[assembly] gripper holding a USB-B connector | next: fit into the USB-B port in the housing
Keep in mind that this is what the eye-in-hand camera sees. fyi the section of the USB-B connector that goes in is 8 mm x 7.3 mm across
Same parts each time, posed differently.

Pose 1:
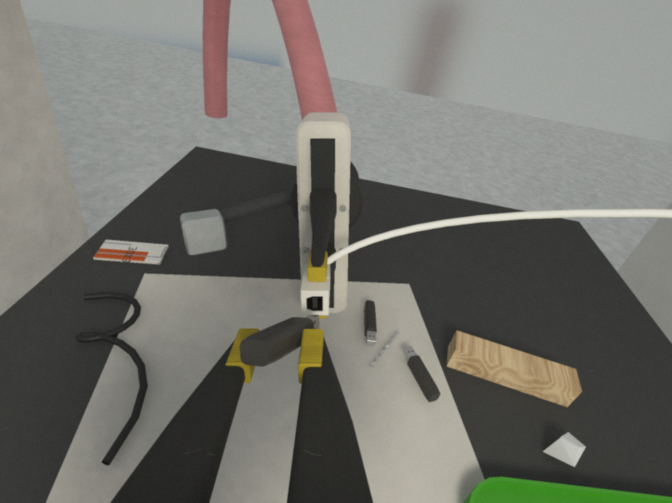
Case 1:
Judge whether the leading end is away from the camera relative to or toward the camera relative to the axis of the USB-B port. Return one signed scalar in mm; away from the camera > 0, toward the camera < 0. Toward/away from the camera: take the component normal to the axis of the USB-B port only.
0.1
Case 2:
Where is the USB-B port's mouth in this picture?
(314, 303)
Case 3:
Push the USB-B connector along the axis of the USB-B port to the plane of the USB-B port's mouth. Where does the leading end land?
(314, 303)

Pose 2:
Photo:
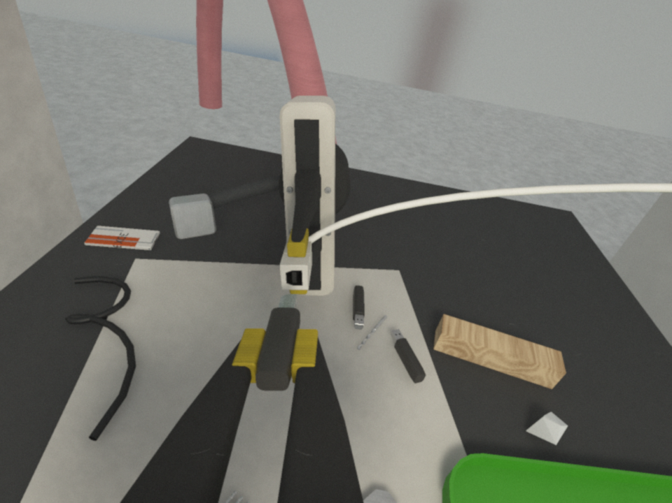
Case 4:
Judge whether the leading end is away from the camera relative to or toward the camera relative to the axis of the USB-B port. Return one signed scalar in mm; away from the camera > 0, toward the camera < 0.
0.0
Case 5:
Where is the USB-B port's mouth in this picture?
(294, 278)
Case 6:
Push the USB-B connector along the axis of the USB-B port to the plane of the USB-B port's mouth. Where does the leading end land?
(294, 278)

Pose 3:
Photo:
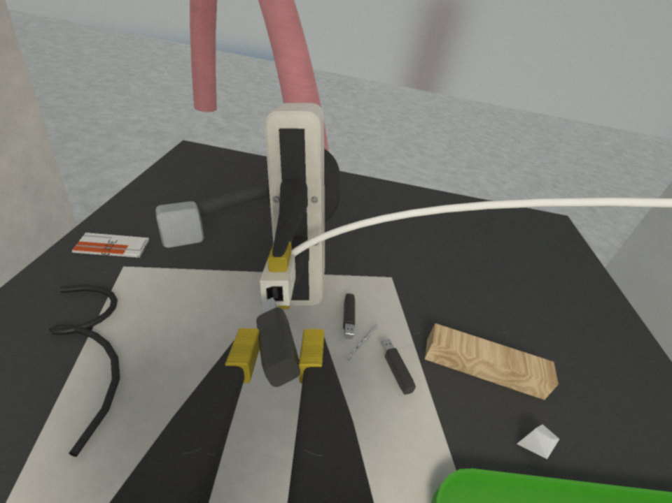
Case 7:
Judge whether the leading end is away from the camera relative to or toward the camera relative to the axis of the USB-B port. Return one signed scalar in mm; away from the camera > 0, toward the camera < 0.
-1.6
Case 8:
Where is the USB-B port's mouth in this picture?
(274, 293)
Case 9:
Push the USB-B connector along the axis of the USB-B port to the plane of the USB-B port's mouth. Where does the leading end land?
(274, 290)

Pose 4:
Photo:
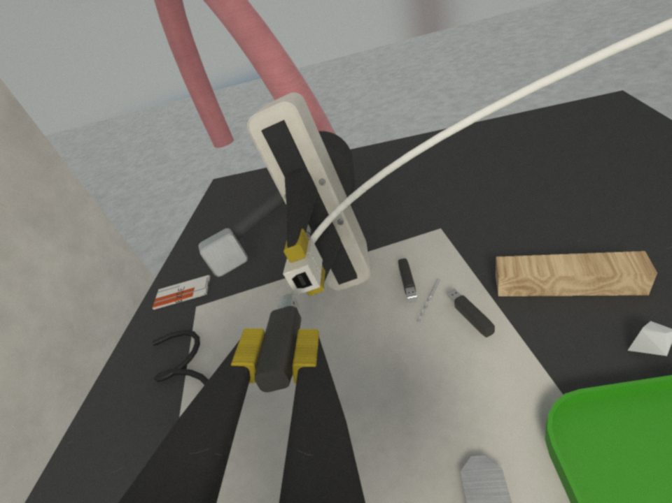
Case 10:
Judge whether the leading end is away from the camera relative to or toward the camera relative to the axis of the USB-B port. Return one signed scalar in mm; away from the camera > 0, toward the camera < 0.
-1.3
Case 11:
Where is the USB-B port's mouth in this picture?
(301, 281)
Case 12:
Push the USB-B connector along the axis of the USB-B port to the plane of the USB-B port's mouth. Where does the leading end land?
(294, 277)

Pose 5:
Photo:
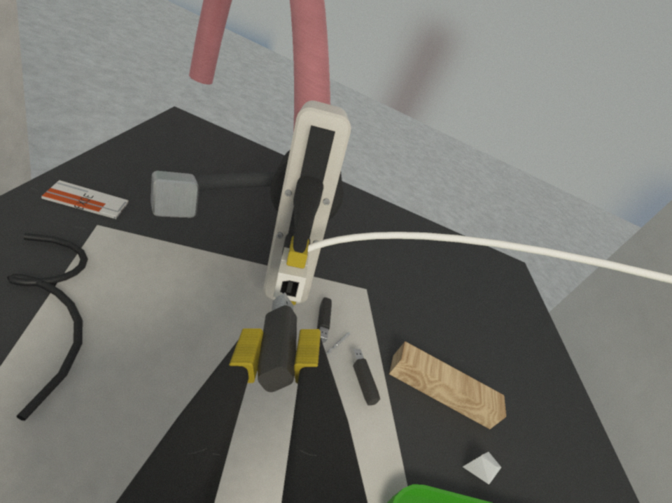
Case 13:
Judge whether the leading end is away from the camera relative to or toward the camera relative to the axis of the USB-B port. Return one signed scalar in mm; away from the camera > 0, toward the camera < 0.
-0.8
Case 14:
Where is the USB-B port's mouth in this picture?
(289, 288)
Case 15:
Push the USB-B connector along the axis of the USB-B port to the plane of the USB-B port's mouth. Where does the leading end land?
(285, 286)
